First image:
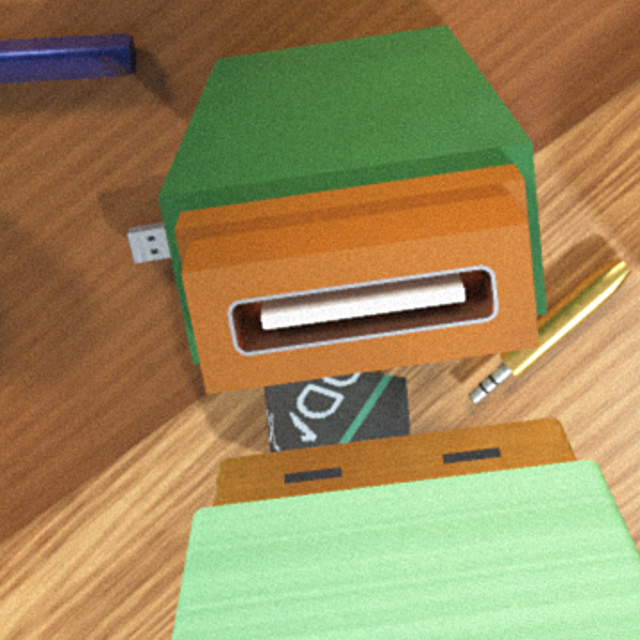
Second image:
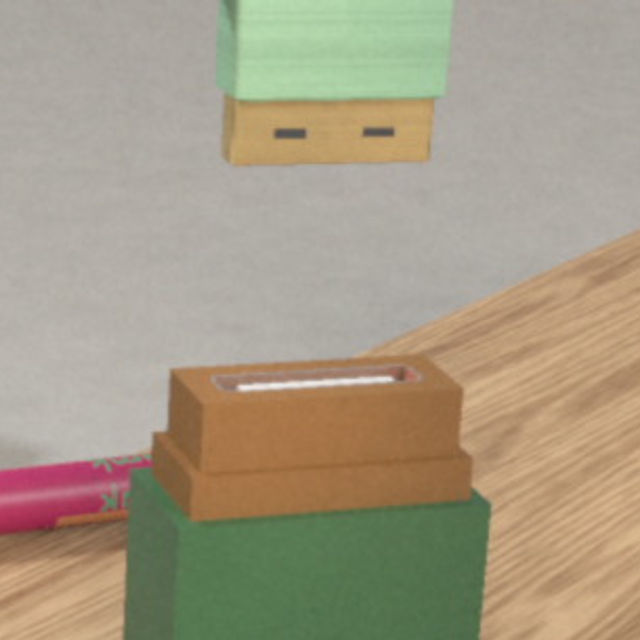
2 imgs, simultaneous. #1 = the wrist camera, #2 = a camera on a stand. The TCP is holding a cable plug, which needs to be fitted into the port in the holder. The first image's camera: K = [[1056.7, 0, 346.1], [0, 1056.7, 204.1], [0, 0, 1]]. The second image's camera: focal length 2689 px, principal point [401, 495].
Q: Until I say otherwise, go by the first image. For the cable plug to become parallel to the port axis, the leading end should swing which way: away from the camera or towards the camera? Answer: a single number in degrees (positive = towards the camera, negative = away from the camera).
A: 0.0
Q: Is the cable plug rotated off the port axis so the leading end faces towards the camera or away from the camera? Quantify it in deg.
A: 0.0°
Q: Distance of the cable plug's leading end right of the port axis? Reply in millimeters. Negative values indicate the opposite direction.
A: 1
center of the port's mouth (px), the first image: [363, 310]
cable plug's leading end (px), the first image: [392, 464]
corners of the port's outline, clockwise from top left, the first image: [229, 304], [490, 267], [495, 316], [239, 353]
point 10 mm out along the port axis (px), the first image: [367, 344]
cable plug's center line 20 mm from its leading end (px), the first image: [409, 598]
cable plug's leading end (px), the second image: [325, 159]
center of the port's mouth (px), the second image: [317, 378]
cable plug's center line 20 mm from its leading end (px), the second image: [333, 38]
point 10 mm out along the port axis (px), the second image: [320, 322]
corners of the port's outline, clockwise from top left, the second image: [211, 377], [405, 365], [421, 379], [224, 391]
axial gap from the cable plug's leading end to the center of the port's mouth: 38 mm
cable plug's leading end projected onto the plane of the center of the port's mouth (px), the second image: [311, 379]
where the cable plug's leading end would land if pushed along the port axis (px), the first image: [371, 306]
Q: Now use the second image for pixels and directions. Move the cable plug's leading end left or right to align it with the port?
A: right
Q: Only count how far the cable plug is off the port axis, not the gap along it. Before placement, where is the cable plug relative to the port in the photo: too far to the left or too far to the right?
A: It's too far to the left.
